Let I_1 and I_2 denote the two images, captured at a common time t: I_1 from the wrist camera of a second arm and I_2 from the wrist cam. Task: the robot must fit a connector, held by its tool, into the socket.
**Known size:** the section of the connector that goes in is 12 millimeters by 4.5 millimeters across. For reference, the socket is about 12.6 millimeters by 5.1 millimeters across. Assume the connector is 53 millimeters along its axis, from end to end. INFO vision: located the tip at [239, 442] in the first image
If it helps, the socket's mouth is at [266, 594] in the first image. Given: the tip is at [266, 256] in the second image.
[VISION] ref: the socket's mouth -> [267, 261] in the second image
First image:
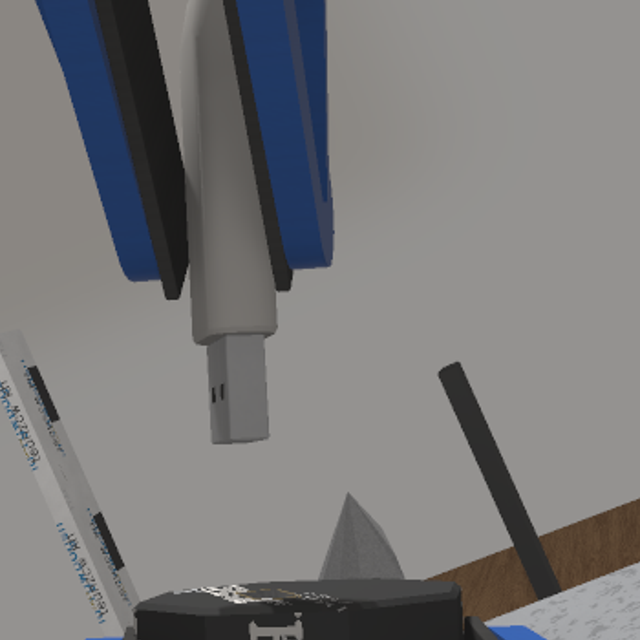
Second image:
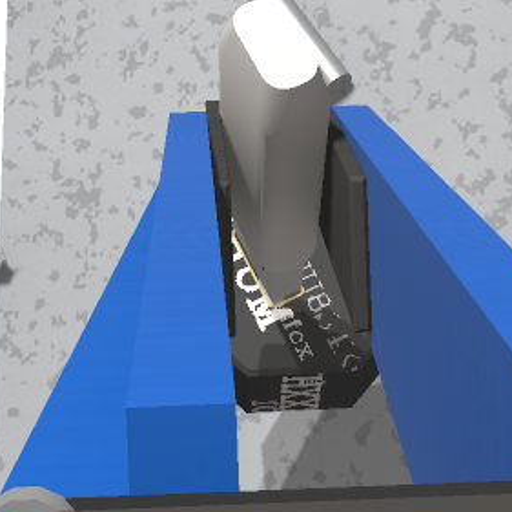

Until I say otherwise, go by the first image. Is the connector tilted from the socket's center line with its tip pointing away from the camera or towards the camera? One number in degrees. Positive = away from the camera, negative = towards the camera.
0

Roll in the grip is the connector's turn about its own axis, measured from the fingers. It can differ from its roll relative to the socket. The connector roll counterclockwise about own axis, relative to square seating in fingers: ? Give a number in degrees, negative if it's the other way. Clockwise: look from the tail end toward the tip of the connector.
23

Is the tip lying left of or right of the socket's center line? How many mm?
Left, 2.3 mm

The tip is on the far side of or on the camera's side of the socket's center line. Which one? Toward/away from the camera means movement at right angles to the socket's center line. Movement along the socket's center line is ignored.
Camera's side

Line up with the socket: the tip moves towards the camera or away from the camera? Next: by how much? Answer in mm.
Away, 6.8 mm

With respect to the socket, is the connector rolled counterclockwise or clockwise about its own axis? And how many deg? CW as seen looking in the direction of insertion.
0 degrees
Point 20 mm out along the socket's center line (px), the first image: [258, 426]
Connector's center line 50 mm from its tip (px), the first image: [217, 22]
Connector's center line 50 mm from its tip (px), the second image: [274, 58]
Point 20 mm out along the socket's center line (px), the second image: [270, 199]
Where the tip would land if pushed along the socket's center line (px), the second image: [264, 309]
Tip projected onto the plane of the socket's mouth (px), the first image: [247, 600]

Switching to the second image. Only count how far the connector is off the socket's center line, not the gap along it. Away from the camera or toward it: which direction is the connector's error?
Toward the camera.
